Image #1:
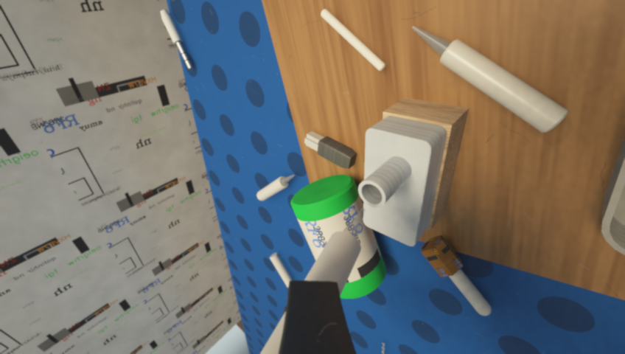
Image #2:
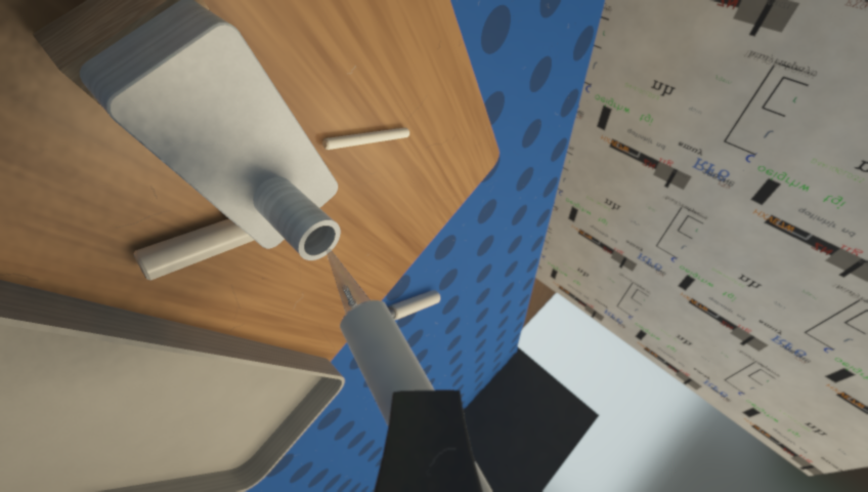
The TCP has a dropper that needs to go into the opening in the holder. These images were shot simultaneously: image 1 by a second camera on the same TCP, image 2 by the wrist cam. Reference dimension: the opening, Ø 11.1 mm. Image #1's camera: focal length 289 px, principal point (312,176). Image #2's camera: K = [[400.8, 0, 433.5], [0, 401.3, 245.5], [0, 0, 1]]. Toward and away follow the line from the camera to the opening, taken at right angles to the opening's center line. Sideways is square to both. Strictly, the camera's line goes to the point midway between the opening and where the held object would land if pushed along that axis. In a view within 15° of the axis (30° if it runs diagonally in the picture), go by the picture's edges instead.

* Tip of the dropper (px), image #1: (363,209)
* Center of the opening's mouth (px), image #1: (371,194)
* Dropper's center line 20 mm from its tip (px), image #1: (348,238)
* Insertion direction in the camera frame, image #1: [0.65, -0.46, 0.61]
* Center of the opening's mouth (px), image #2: (320,240)
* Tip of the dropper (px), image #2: (328,250)
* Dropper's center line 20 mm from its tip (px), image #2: (357,305)
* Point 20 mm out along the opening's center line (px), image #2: (360,279)
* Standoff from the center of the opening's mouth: 7.8 mm
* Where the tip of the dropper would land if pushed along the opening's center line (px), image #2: (313,235)
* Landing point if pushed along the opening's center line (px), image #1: (372,200)
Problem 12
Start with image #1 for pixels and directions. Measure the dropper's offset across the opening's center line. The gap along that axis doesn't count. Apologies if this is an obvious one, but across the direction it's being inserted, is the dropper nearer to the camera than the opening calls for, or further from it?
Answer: further
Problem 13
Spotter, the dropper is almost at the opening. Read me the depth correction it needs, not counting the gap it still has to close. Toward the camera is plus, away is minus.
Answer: +2.8 mm
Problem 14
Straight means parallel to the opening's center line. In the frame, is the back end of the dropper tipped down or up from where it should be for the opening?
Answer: down
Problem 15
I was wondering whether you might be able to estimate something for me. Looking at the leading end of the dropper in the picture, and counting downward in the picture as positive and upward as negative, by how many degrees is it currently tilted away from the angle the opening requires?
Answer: -11°
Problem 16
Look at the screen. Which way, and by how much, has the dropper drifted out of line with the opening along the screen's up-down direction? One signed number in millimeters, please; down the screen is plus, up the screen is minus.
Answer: +2.5 mm
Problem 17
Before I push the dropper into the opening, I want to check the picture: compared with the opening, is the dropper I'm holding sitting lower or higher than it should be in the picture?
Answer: lower
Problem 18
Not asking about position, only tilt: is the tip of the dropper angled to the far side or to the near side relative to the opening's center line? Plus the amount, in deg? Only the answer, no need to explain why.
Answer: 9° to the far side
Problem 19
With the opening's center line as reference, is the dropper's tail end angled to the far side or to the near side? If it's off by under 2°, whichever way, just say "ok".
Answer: Near side
